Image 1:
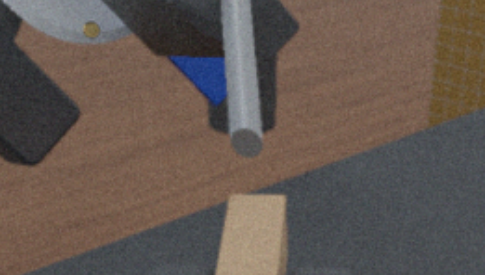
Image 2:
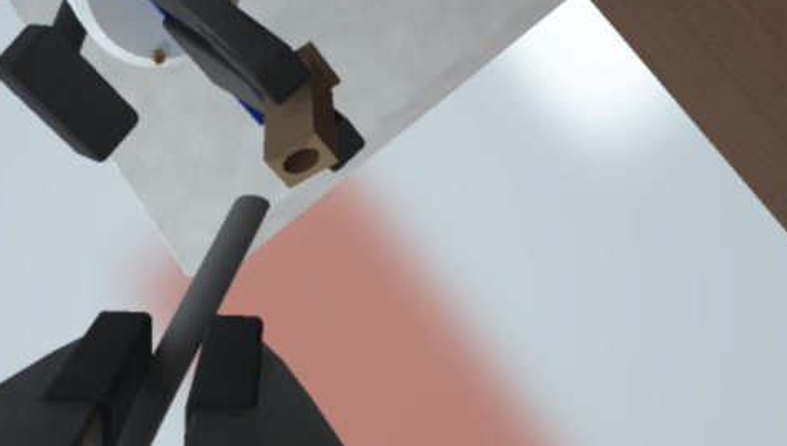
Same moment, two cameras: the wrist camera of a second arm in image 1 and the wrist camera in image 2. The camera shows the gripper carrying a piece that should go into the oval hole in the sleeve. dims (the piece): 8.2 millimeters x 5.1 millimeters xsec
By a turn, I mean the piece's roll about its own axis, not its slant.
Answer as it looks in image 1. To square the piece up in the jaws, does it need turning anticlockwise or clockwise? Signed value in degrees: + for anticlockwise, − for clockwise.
27
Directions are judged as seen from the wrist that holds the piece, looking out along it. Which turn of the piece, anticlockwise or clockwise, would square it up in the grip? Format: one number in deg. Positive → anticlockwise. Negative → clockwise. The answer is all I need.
-27
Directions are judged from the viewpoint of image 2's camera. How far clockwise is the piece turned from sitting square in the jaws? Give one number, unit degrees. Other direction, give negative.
-27
